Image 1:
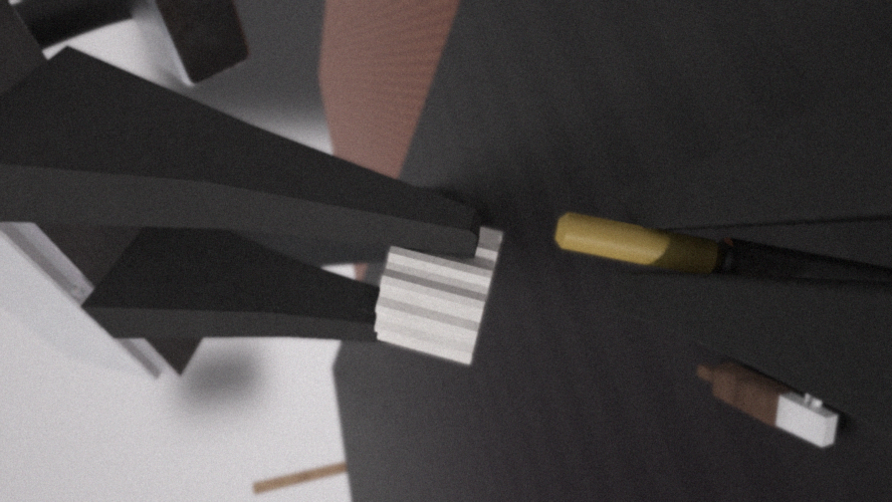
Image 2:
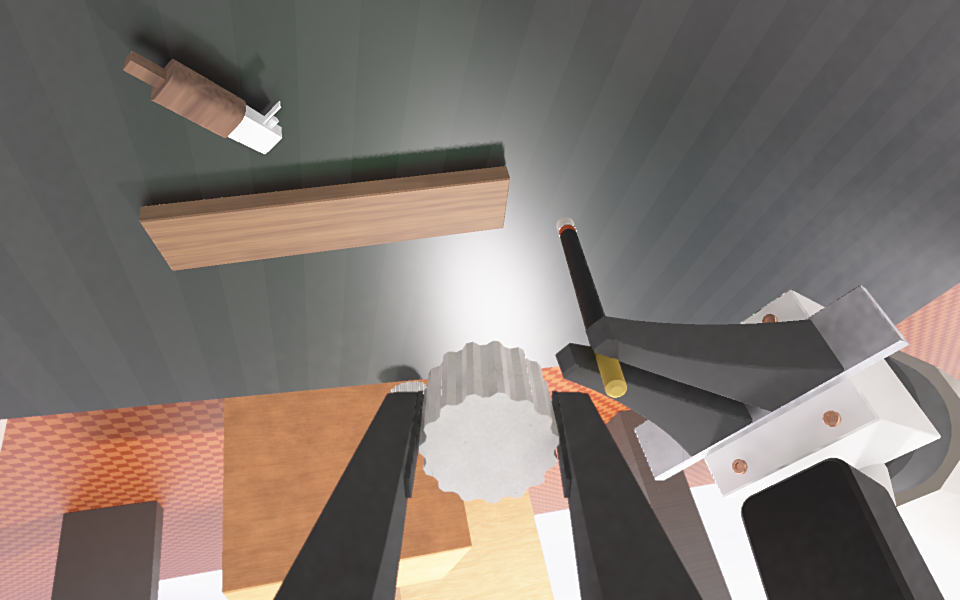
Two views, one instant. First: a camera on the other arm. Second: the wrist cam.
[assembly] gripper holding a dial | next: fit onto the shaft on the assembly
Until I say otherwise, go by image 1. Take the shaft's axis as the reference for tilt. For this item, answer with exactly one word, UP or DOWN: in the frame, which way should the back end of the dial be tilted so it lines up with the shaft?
DOWN
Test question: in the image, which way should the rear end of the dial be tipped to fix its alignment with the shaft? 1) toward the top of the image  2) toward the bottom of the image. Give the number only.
2
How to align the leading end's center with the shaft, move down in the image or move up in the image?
Up
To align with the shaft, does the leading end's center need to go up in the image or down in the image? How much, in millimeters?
14 mm up
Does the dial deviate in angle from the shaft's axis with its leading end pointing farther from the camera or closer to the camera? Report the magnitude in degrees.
0.8 degrees farther
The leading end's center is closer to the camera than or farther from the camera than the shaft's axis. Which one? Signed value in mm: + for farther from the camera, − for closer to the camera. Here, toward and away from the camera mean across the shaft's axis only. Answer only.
28
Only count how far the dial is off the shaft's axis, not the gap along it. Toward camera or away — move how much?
28 mm toward the camera.
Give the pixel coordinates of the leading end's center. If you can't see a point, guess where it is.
(486, 297)
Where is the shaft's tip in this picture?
(557, 228)
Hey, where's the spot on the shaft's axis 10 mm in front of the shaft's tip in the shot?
(488, 215)
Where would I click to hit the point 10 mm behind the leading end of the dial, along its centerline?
(438, 285)
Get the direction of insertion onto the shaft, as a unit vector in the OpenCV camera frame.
[0.97, 0.20, -0.13]
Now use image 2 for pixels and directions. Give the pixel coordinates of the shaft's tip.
(616, 391)
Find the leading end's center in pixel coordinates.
(486, 393)
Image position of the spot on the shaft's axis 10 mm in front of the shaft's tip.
(625, 418)
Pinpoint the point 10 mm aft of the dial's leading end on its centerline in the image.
(488, 422)
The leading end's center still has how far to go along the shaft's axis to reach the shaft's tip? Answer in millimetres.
9 mm
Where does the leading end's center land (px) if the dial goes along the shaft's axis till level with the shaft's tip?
(486, 370)
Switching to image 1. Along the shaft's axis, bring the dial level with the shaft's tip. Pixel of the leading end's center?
(529, 306)
